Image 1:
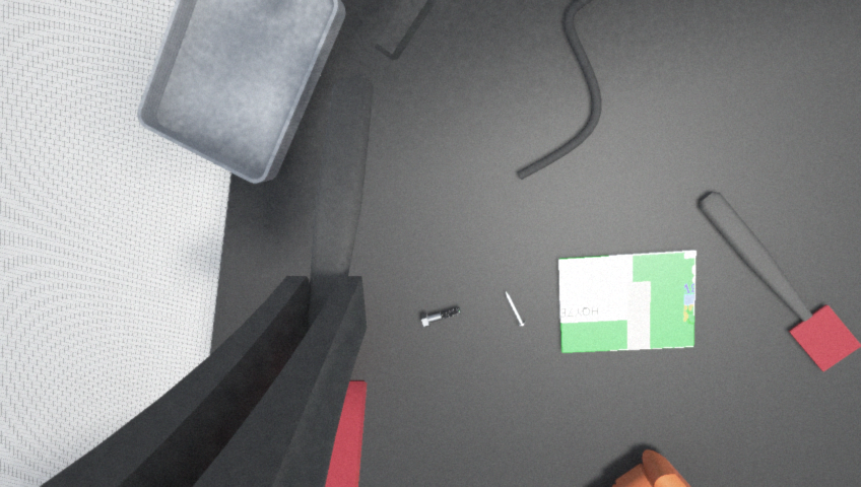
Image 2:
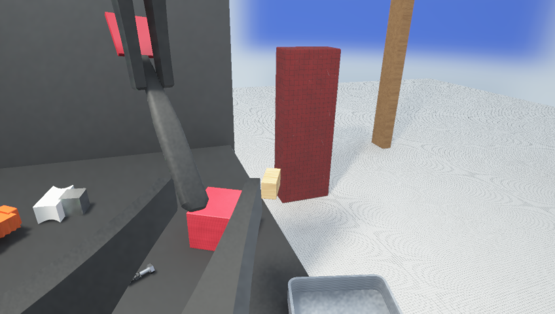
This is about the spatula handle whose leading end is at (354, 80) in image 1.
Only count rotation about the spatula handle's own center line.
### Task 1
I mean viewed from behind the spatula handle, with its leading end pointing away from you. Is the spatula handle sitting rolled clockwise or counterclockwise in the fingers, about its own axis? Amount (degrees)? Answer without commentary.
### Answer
Counterclockwise, 8 degrees
